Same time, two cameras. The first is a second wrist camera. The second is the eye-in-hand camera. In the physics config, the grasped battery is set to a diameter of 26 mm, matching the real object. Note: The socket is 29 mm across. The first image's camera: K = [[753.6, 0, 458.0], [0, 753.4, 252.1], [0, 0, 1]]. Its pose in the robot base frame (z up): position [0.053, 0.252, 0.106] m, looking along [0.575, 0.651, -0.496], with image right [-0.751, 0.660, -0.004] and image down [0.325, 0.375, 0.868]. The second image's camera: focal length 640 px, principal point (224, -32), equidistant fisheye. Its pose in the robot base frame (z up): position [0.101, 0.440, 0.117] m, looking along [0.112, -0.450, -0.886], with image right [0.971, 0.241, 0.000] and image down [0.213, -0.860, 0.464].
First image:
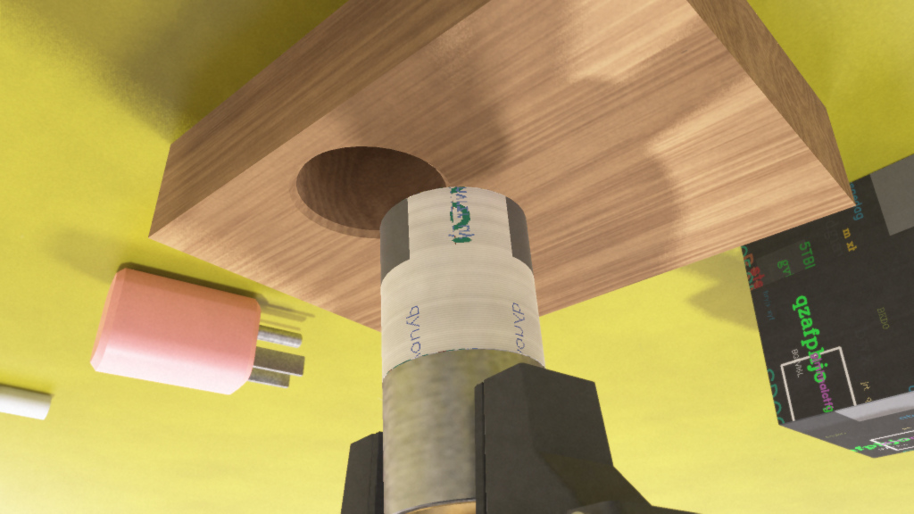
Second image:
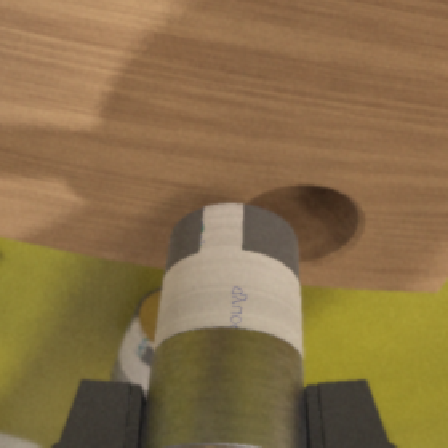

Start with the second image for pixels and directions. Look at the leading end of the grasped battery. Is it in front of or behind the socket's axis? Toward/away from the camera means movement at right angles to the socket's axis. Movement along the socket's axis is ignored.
In front

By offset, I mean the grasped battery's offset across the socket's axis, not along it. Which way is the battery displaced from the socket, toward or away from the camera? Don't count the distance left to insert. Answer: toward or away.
toward

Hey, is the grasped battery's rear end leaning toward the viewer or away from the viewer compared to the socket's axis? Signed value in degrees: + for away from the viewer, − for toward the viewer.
-3

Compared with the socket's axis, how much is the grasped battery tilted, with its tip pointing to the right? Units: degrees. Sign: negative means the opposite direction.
2

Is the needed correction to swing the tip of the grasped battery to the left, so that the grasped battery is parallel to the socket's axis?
Yes

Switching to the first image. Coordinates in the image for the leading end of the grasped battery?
(453, 227)

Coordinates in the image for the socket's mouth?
(371, 196)

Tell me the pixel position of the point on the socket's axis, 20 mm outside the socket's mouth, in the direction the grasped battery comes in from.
(365, 289)

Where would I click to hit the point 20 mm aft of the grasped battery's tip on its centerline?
(460, 330)

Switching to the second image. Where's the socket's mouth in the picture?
(296, 231)

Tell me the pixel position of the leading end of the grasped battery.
(233, 245)

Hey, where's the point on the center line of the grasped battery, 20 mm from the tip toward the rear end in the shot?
(229, 325)

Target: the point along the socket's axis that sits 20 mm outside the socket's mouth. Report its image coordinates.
(304, 304)

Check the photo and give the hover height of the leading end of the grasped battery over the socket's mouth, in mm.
11

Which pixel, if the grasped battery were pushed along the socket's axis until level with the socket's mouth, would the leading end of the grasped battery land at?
(232, 206)

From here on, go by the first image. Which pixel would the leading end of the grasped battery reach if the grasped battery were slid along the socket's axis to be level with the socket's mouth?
(453, 177)

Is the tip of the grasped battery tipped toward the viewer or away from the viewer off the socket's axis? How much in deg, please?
1° away
